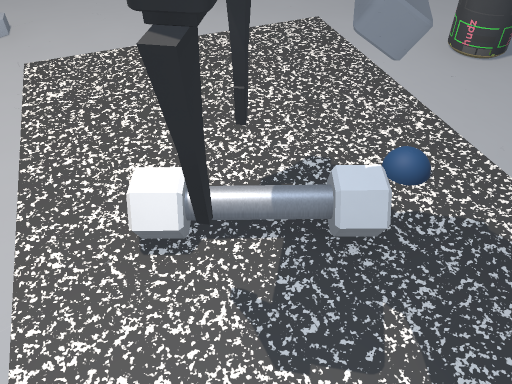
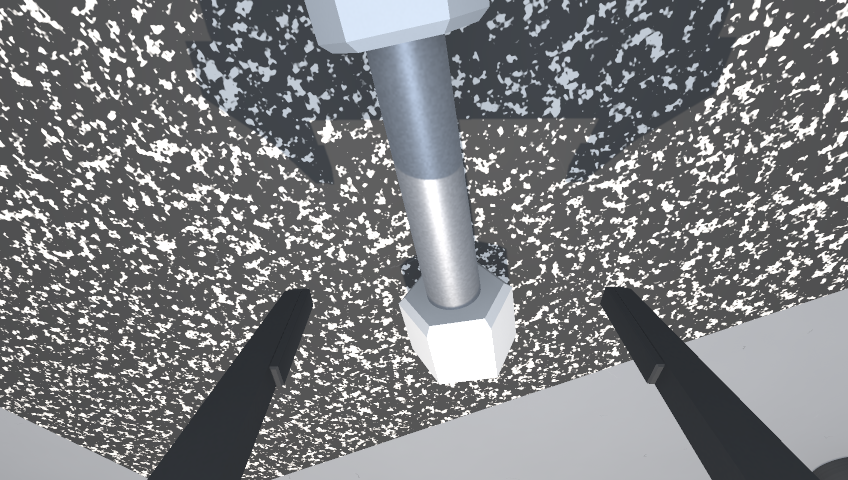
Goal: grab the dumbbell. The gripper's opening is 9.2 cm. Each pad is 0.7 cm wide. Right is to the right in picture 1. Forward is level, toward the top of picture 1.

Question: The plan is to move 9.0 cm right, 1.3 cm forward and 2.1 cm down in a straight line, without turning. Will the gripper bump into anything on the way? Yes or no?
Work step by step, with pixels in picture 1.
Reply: Path of the gripper's tip: [225, 165] to [359, 175]
Height above the table: 5.8 cm to 3.7 cm
Nothing is in the way.
Answer: No
